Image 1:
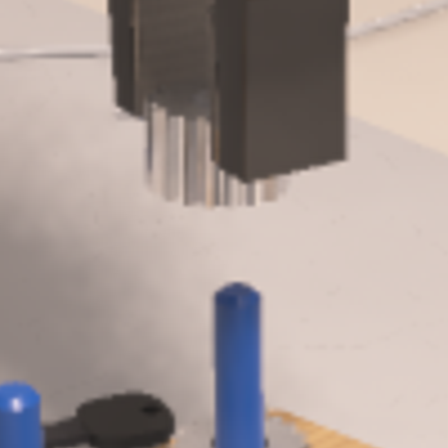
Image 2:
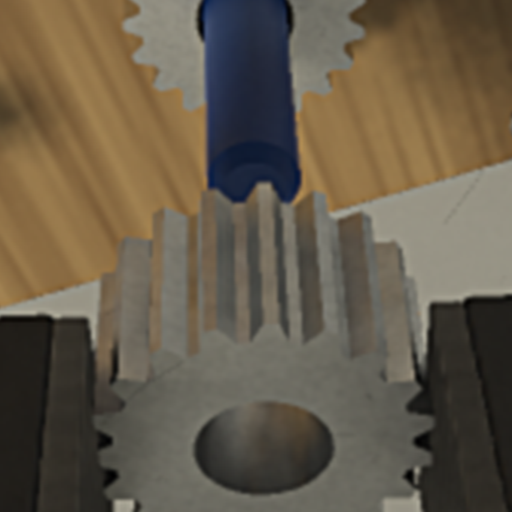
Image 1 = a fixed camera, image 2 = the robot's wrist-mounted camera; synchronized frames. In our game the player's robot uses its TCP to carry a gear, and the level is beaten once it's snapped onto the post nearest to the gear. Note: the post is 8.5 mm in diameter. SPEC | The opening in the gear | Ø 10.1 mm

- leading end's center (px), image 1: [218, 182]
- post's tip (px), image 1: [237, 289]
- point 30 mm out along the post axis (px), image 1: [234, 125]
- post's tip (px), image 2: [254, 189]
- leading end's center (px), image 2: [258, 309]
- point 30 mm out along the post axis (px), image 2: [268, 427]
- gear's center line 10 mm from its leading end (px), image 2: [262, 401]
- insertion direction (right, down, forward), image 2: [-0.09, -0.70, 0.71]
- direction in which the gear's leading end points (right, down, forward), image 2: [-0.08, -0.72, 0.69]
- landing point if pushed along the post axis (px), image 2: [250, 157]
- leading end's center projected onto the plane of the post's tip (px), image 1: [220, 294]
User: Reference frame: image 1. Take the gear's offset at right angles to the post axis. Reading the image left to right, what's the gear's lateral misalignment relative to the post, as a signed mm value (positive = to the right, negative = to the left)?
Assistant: -2.9 mm
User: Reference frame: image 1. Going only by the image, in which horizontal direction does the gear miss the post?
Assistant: Leftward
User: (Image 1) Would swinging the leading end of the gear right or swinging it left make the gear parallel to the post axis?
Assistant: right
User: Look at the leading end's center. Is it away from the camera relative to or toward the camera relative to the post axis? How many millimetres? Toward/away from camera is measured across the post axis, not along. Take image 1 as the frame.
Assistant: toward, 2.0 mm
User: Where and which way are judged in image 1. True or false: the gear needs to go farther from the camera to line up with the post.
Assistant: True
